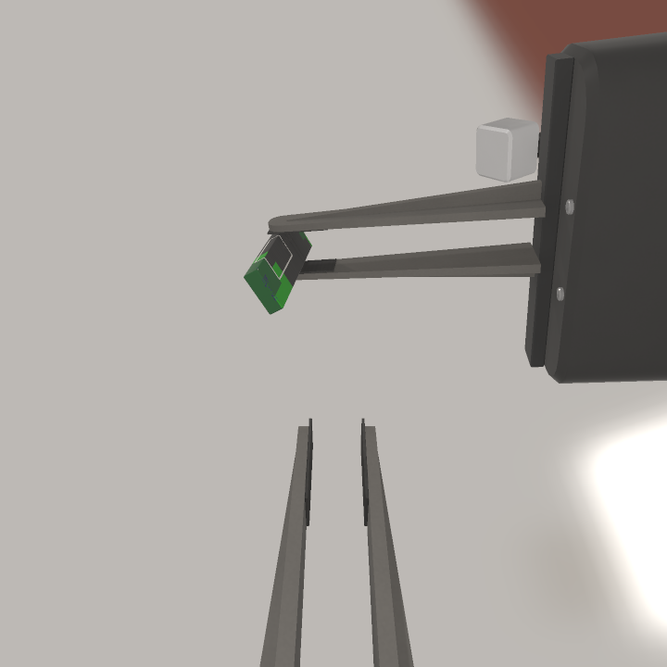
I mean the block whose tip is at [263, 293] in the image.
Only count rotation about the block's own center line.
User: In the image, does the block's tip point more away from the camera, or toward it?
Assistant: toward

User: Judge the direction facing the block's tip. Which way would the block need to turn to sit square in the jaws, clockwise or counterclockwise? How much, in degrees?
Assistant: 24 deg clockwise
